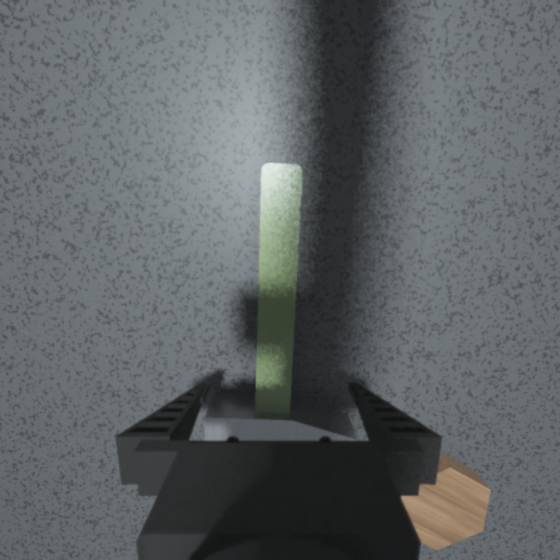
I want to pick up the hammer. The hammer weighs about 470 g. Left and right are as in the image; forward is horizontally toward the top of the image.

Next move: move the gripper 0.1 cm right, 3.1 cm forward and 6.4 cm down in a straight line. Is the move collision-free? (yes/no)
no
